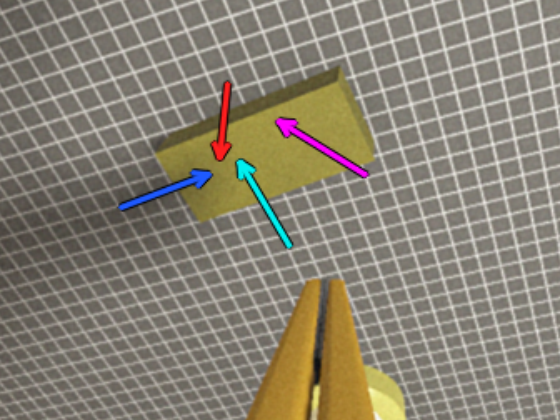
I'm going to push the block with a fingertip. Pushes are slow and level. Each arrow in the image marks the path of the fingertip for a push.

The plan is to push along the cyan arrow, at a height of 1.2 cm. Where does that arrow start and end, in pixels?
From [289, 245] to [240, 162]

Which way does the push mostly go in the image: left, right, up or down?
up

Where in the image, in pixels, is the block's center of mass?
[268, 146]

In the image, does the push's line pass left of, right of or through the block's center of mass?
Left of it

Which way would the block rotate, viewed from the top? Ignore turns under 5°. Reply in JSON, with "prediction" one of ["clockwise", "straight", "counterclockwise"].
{"prediction": "clockwise"}
